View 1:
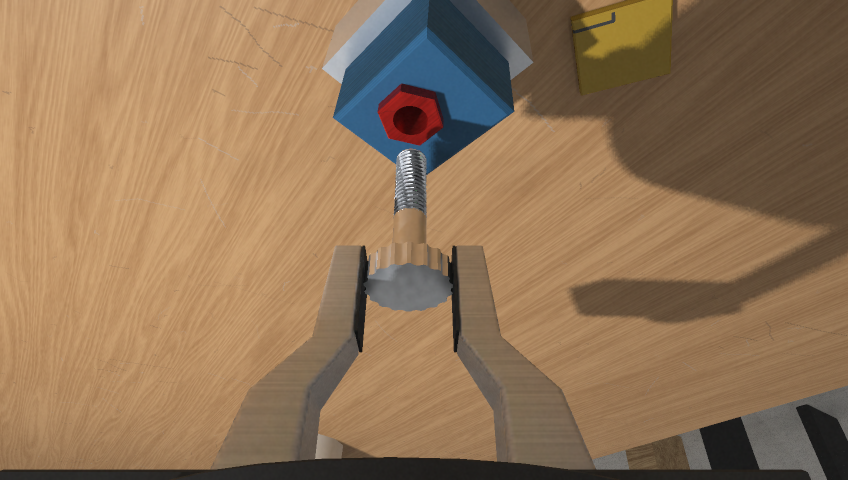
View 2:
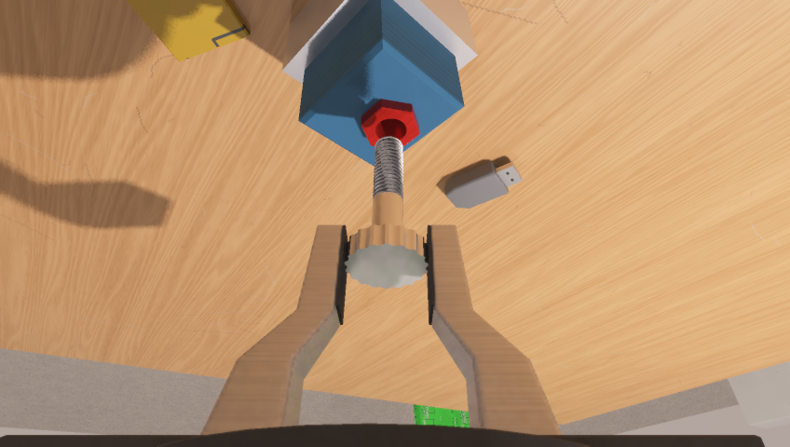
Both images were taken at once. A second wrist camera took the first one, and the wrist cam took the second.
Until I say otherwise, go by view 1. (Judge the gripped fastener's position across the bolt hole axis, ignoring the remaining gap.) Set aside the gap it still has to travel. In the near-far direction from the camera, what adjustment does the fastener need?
Move it nearer the camera.
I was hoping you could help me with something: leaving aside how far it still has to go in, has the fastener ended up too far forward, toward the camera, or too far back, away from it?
back
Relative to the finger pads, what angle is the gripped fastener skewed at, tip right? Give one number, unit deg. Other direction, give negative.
0
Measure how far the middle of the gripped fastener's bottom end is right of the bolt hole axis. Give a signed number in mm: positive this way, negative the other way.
1.2
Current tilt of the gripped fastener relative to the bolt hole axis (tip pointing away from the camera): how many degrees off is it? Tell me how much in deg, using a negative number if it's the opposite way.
-2
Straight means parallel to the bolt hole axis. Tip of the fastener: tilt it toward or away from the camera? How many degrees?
Away, 2°
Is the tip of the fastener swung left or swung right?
It's swung left.
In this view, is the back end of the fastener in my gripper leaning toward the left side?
No
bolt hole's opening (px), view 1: (410, 120)
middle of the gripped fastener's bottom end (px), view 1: (411, 159)
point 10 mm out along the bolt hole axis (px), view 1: (408, 144)
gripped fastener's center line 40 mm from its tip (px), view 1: (408, 288)
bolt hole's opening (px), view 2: (390, 130)
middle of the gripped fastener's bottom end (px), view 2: (389, 146)
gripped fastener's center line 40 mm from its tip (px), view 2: (386, 267)
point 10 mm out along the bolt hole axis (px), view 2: (392, 154)
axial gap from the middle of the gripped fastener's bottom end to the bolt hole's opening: 10.7 mm
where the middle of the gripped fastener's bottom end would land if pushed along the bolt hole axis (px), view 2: (388, 120)
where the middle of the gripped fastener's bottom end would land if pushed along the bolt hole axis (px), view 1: (413, 133)
